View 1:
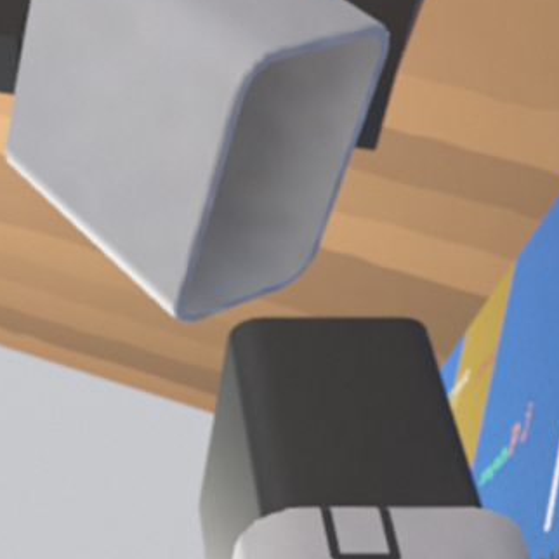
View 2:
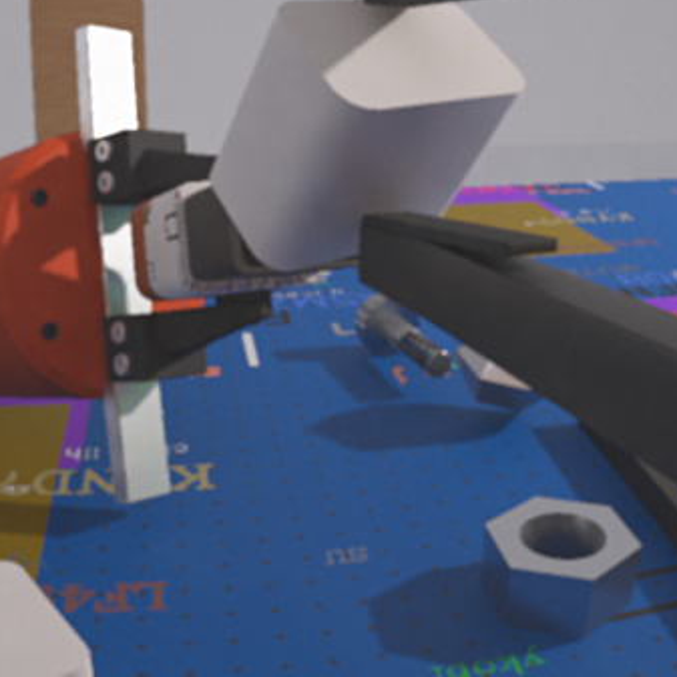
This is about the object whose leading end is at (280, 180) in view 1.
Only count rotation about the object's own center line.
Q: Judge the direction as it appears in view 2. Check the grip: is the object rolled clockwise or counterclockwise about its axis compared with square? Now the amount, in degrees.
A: counterclockwise, 9°
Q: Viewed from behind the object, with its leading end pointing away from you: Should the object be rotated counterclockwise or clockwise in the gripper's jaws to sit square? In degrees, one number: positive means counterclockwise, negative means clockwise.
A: -9
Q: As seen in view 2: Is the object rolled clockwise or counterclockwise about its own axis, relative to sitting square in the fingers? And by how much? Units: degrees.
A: counterclockwise, 9°
